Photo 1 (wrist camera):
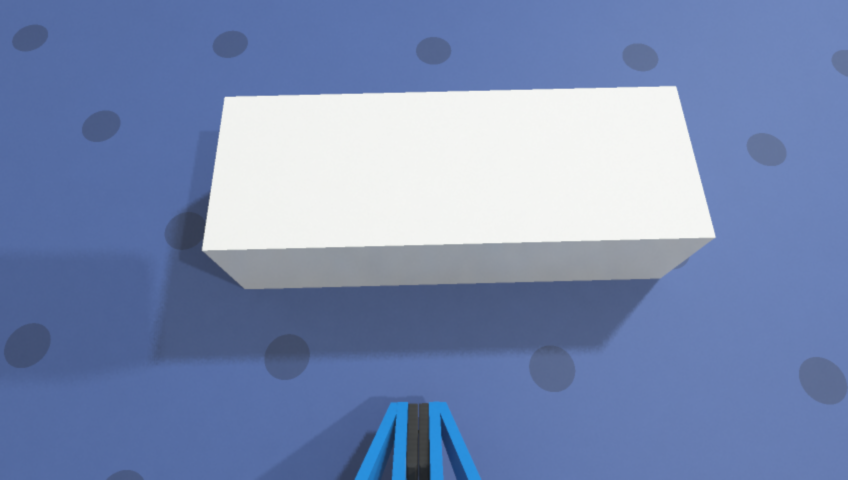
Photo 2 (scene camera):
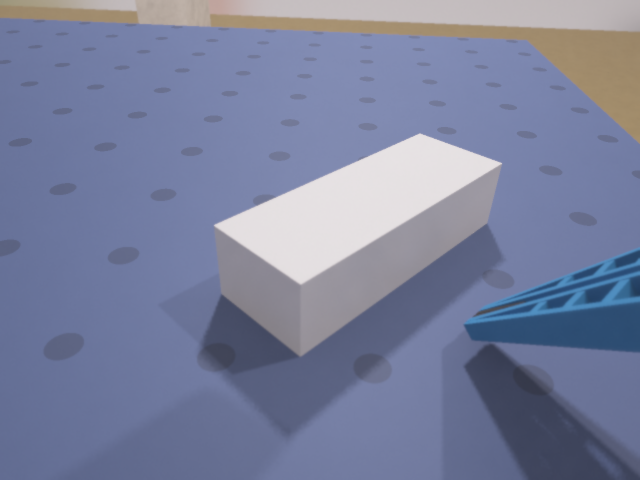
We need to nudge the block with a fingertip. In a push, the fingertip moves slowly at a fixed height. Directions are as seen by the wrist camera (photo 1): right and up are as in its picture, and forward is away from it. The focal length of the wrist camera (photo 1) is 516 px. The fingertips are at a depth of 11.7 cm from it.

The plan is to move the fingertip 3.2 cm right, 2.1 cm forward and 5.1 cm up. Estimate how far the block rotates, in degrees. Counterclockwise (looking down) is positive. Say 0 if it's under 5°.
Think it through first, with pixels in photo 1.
The push goes from [418, 411] to [538, 196].
In photo 1, it goes mostly up.
The center of mass is at [452, 191]. Projected to the push's height, it's at [450, 204].
The push's line passes right of the center of mass.
Pushing up, right of the center of mass, turns it counterclockwise.
Answer: 23
